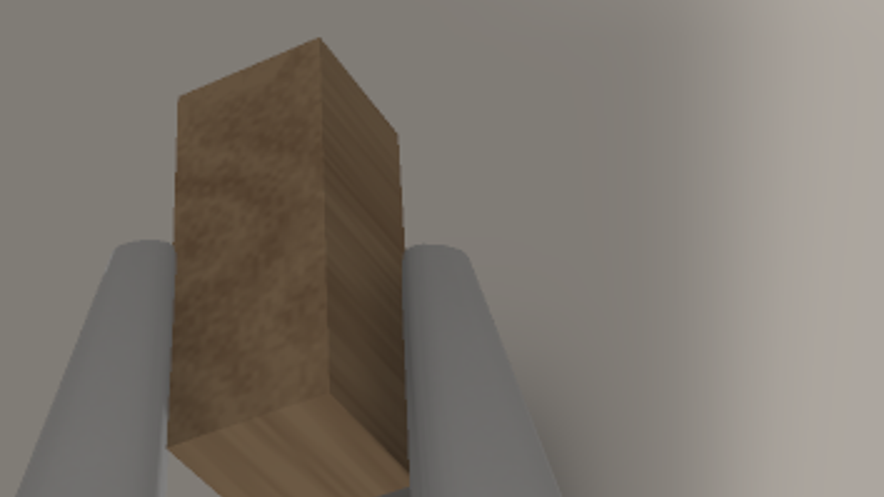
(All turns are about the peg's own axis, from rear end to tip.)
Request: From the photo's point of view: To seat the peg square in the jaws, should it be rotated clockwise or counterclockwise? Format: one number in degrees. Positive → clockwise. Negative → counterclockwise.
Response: 31.2
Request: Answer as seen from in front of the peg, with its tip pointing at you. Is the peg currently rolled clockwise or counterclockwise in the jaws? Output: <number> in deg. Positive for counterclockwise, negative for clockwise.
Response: -31.2
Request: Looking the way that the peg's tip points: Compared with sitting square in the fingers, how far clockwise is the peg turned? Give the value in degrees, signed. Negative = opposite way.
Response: -31.2
